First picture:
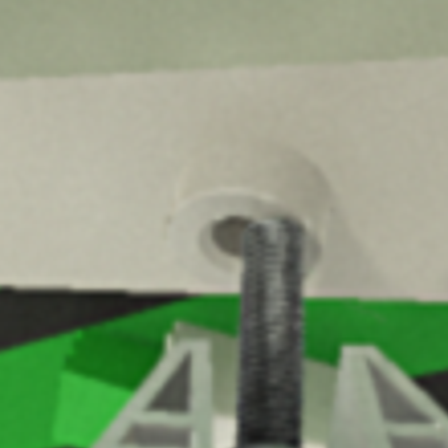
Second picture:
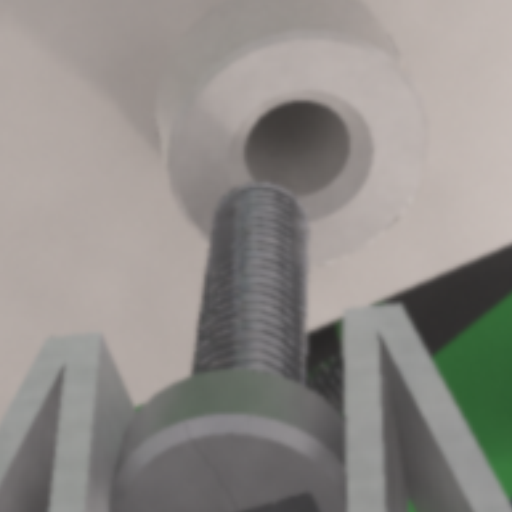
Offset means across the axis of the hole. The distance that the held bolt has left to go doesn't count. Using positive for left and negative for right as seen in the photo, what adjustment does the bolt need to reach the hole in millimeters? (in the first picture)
+2.8 mm
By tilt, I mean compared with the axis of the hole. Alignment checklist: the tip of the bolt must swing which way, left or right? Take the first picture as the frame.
right
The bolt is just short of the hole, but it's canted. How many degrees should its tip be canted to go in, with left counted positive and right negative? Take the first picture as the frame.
-10°
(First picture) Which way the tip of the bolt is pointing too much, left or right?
It points too much to the left.
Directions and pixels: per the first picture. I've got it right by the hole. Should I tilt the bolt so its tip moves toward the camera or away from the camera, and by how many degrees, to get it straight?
Tip away from the camera, 4°
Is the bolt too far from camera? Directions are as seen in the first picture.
No
